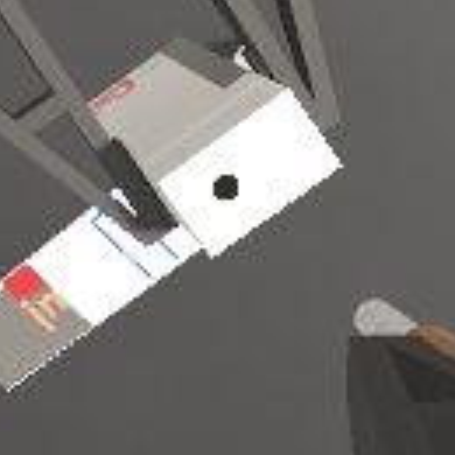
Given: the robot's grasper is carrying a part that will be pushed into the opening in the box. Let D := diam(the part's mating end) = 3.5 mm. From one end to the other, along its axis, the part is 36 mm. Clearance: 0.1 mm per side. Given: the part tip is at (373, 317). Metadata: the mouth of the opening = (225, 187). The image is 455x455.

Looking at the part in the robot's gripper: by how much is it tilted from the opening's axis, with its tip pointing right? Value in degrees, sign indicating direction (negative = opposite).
0
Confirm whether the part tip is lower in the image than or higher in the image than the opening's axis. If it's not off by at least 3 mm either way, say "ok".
ok
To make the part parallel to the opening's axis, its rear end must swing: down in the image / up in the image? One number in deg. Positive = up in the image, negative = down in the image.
-2
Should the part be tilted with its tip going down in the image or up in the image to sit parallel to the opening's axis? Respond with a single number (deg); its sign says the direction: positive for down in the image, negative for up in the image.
-2
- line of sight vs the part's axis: 26 degrees
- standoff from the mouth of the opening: 57 mm
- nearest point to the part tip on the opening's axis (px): (387, 319)
